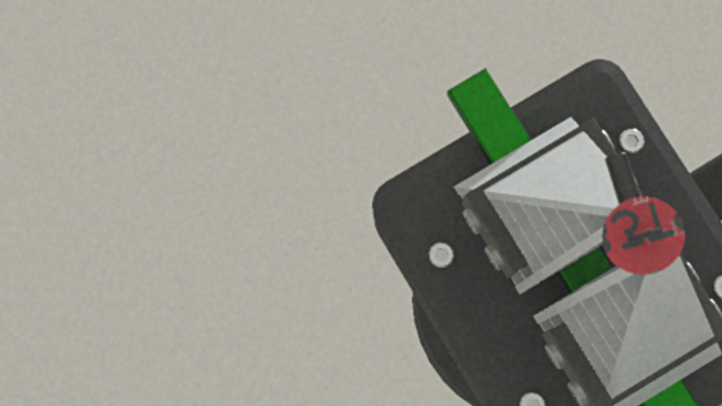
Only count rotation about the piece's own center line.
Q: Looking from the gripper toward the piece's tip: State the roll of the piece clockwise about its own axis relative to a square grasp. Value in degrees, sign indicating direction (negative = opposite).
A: -15

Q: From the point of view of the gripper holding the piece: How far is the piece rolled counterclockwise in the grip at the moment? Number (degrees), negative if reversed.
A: 15

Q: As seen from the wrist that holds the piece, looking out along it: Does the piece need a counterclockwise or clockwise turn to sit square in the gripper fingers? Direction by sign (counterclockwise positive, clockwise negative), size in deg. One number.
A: -15

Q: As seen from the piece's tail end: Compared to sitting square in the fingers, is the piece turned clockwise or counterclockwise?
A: counterclockwise
